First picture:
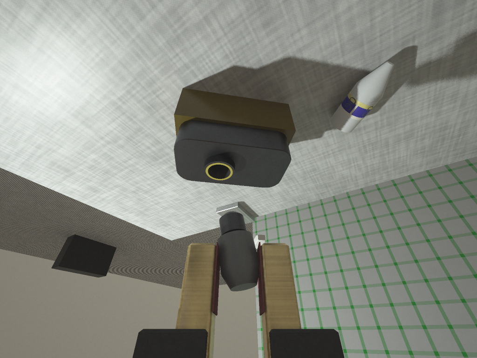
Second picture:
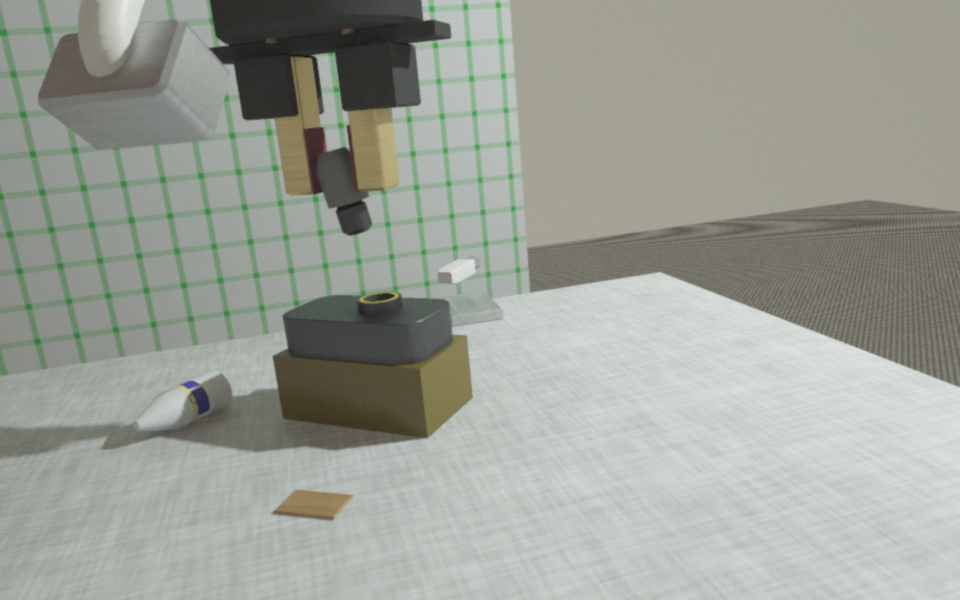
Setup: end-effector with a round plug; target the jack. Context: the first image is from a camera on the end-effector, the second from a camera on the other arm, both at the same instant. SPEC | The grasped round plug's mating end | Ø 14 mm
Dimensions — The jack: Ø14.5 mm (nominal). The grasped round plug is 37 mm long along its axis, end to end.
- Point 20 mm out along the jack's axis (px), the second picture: (373, 253)
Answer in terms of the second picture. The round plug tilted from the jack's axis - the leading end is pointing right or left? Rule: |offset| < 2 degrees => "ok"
Right
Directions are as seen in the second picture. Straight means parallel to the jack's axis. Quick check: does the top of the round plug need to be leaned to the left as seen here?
No.
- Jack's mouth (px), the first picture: (219, 172)
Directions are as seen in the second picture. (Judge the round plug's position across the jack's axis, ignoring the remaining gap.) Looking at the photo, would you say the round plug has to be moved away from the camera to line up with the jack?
No
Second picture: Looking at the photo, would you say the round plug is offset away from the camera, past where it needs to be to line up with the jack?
Yes
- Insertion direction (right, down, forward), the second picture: [0.09, 0.96, 0.26]
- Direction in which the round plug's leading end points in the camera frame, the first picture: [-0.18, -0.75, 0.64]
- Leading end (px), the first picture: (230, 215)
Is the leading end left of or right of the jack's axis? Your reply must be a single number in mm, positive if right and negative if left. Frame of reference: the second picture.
-5.1
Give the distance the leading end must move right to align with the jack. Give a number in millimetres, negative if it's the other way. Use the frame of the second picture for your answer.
5.1
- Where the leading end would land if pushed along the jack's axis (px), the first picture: (231, 176)
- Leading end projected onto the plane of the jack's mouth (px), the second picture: (367, 294)
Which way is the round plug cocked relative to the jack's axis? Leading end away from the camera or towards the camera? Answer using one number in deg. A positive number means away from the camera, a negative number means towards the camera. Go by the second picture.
-2.2
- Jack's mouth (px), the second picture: (379, 297)
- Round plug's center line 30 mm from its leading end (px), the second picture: (337, 166)
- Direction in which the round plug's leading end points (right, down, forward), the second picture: [0.27, 0.93, 0.25]
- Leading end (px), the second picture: (359, 232)
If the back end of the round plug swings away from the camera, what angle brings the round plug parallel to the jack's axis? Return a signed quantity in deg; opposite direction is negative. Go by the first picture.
3.5
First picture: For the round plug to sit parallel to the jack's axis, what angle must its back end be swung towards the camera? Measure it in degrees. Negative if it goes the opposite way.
-3.5
